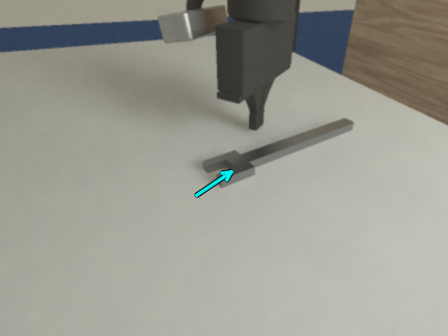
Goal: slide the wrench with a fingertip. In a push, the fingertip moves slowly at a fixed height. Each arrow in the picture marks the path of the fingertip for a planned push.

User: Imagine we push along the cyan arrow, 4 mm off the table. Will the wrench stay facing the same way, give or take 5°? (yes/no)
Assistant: yes
